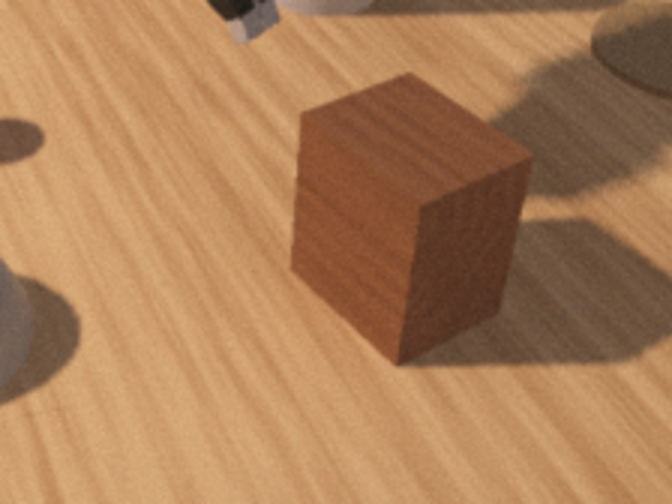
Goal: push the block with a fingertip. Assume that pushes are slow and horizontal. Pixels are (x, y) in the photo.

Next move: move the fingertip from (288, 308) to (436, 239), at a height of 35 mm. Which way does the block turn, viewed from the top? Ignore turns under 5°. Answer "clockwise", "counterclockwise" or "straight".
counterclockwise

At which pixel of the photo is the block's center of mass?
(403, 216)
